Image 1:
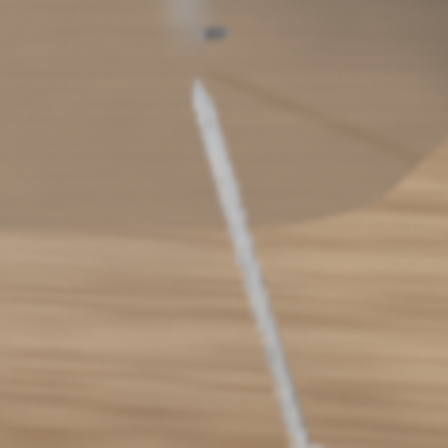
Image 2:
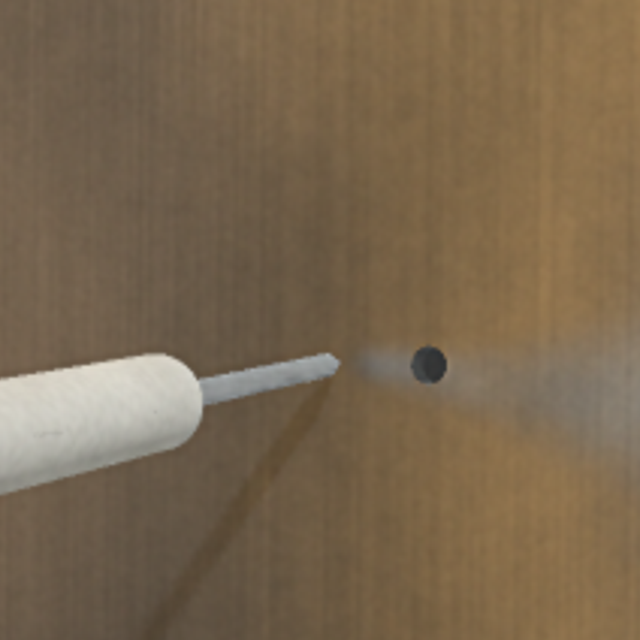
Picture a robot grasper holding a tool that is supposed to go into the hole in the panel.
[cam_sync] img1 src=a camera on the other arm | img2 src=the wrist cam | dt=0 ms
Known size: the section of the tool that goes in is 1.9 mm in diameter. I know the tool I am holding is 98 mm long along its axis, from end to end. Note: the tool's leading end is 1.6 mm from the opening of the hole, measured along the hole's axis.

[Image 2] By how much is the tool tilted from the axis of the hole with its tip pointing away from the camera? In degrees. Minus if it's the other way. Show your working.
If it were straight, the tool would be seen about 25° from end-on
It's seen about 19° from end-on
Its back end leans 25 - 19 = 6° toward the camera, so its tip points away from the camera
Answer: +6
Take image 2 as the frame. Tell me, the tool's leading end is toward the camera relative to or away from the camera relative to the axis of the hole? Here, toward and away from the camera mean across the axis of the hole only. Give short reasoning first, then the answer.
Image 2: tip at (337, 362), hole at (428, 365)
Image 1: tip at (196, 79), hole at (214, 33)
Let g be the gap along the axis, d the offset away from image 2's camera, and s the offset downward in image 2
s ≈ -0.1 mm
In image 2 it looks 7.6 mm out along the axis: 0.39 g + 0.92 d = 7.6
In image 1 it looks 4.3 mm out along the axis: 0.91 g + 0.38 d + 0.14 s = 4.3
Solving: g = 1.6 mm, d = 7.6 mm
Answer: away
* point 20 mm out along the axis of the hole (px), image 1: (248, 233)
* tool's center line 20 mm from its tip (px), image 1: (249, 266)
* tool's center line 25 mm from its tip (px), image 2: (228, 386)
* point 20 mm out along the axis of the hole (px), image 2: (324, 364)
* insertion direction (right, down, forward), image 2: [0.26, -0.02, 0.97]
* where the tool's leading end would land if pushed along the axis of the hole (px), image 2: (345, 362)
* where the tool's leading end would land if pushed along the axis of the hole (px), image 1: (193, 64)
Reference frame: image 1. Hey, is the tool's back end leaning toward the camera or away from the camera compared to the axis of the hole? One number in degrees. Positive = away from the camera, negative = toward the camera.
-5
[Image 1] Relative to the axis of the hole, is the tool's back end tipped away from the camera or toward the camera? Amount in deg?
toward, 5°
